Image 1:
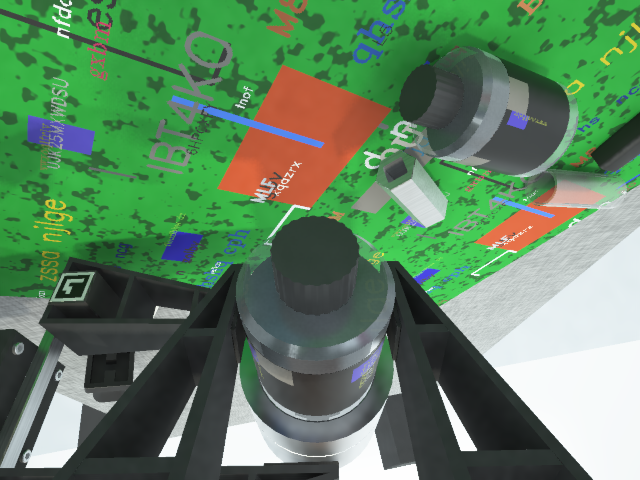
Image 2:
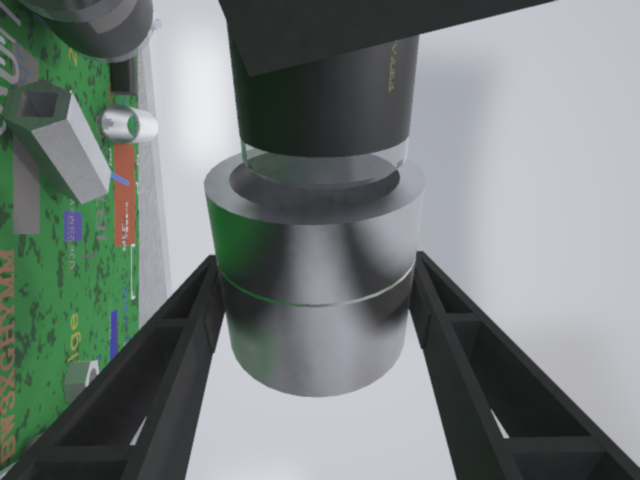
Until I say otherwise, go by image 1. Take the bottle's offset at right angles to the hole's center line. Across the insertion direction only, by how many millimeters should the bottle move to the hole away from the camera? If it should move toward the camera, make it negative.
+2.3 mm
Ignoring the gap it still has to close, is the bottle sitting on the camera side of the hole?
Yes
